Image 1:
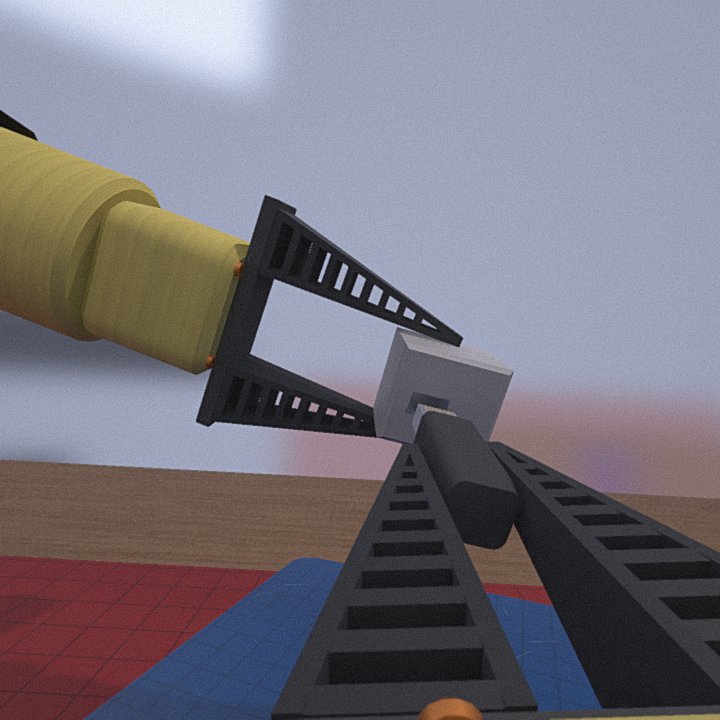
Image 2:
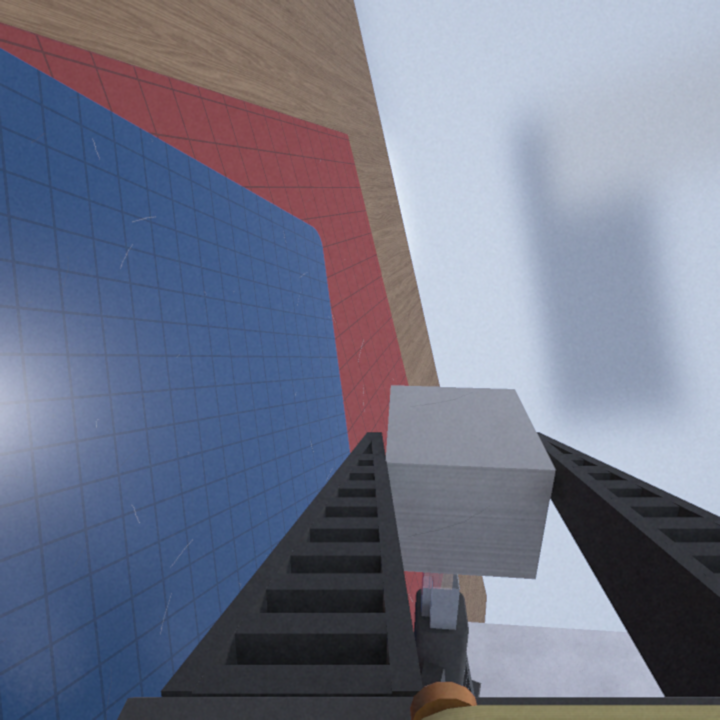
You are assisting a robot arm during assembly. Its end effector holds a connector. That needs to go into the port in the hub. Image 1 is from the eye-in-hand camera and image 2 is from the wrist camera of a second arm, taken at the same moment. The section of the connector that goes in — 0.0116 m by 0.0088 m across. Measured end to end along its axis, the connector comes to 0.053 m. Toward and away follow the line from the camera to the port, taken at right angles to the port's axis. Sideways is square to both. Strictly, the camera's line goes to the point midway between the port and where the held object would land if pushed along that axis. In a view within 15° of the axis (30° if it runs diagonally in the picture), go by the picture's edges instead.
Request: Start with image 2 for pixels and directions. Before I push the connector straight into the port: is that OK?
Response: Yes. It's lined up and straight, so guide it straight in.
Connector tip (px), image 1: (433, 417)
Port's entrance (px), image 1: (427, 406)
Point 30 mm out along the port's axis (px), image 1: (445, 444)
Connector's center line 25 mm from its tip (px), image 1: (450, 453)
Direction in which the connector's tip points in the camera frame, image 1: [-0.02, -0.24, 0.97]
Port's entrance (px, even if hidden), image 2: (447, 537)
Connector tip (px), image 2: (444, 568)
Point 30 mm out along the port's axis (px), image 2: (440, 621)
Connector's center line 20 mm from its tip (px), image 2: (440, 622)
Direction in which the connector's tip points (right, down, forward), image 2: [-0.01, -0.92, -0.38]
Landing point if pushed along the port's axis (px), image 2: (447, 537)
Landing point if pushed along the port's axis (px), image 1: (427, 406)
